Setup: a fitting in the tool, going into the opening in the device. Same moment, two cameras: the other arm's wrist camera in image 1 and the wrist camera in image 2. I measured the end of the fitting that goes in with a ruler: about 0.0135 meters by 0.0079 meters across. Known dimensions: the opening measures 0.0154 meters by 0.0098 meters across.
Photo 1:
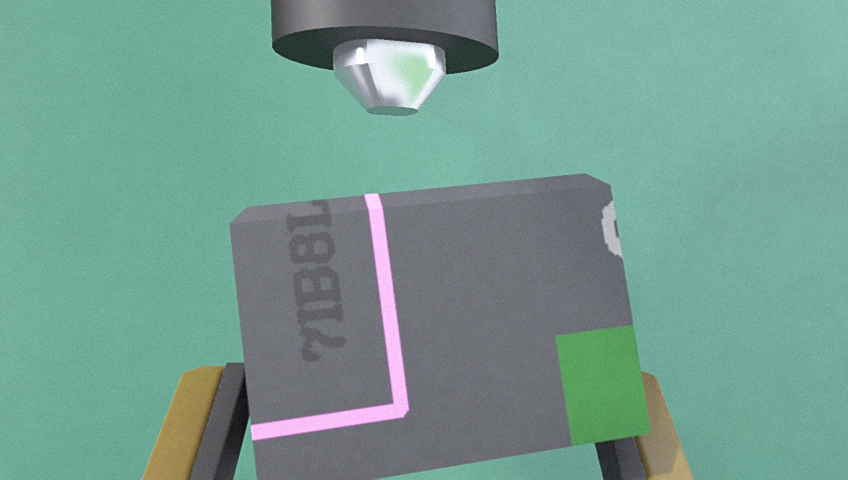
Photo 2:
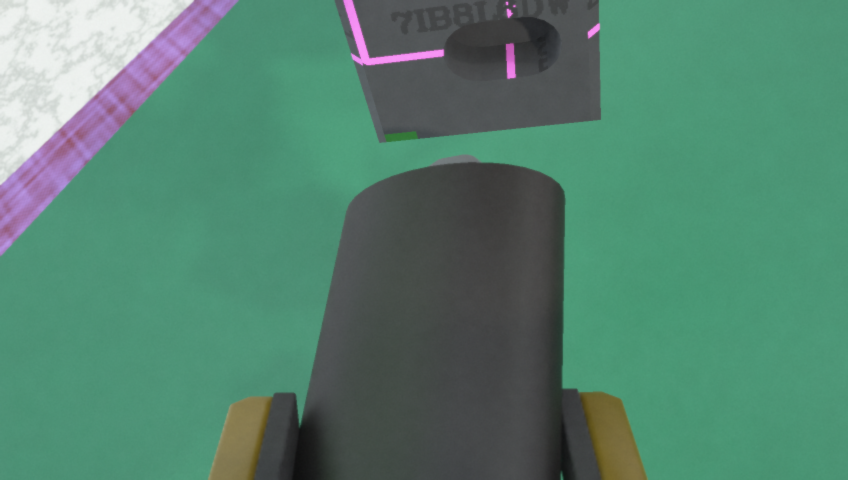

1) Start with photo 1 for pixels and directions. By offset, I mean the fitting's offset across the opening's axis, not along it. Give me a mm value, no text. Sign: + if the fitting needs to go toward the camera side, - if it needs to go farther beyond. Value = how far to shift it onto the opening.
7

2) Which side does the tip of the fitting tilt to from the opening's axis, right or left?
left

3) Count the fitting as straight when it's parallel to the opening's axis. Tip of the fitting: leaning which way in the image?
Left

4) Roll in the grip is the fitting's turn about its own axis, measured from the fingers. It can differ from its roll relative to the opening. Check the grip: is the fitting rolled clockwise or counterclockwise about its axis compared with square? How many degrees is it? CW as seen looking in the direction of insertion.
counterclockwise, 21 degrees

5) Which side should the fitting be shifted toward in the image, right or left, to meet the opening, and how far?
Left, 6 mm

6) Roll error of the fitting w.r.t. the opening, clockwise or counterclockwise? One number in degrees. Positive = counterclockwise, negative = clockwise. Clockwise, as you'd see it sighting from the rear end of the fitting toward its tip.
11

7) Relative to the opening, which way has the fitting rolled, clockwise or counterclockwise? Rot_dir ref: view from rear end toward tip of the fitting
counterclockwise
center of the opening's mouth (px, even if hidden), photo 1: (356, 228)
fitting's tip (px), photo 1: (392, 111)
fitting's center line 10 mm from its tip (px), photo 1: (388, 29)
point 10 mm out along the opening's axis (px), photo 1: (344, 138)
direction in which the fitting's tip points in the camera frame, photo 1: [0.05, 0.99, -0.13]
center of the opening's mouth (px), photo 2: (502, 50)
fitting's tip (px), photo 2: (456, 166)
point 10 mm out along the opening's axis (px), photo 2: (504, 104)
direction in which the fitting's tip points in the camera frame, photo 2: [0.11, -0.80, 0.60]
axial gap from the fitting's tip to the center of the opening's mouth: 14 mm
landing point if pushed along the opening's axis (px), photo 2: (457, 88)
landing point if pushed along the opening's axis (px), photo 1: (408, 230)
